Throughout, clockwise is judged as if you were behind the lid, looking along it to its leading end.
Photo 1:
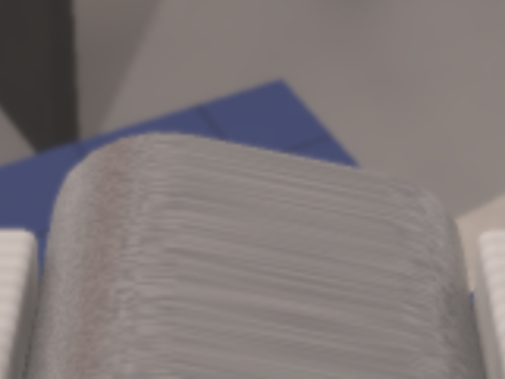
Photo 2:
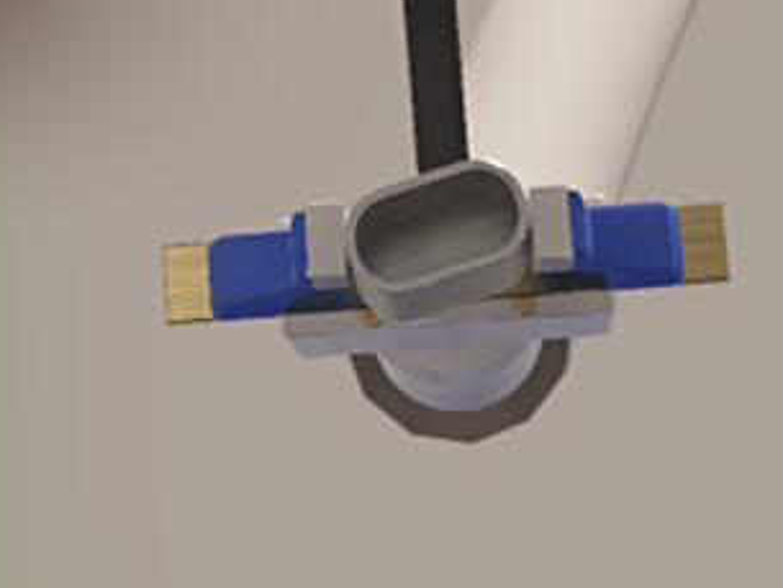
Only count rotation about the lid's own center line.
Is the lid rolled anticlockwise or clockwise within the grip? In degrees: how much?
Clockwise, 14.0°
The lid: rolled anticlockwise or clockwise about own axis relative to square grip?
Clockwise
